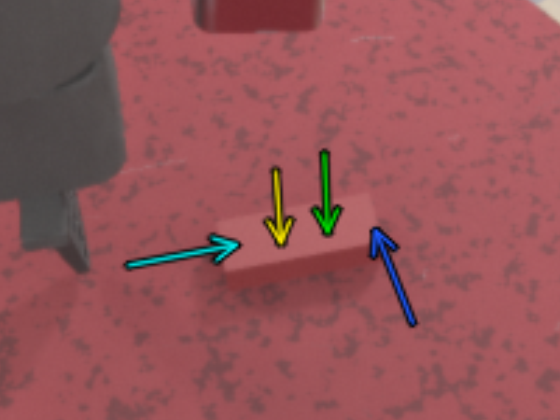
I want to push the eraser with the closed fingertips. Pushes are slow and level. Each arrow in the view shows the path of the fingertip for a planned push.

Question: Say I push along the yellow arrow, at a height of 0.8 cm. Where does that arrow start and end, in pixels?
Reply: From (275, 170) to (281, 242)

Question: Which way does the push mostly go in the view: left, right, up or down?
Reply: down

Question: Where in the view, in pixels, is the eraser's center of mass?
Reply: (299, 241)

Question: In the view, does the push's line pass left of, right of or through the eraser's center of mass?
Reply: Left of it

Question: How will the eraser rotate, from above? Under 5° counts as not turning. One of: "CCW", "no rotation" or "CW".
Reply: CCW
